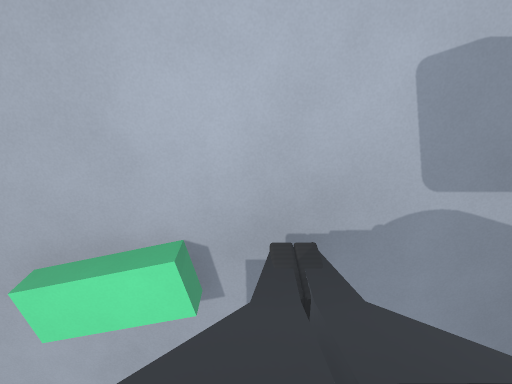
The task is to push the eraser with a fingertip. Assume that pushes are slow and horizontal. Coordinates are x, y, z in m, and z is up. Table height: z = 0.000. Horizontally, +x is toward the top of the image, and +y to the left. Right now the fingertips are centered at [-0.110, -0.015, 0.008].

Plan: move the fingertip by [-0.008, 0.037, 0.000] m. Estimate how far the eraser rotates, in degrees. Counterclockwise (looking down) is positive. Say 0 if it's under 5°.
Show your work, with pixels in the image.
The push goes from [292, 262] to [180, 283].
In the image, it goes mostly left.
The center of mass is at [112, 292]. Projected to the push's height, it's at [109, 296].
The push's line passes through the center of mass.
Pushing left, through the center of mass, slides it with almost no turn.
Answer: 0
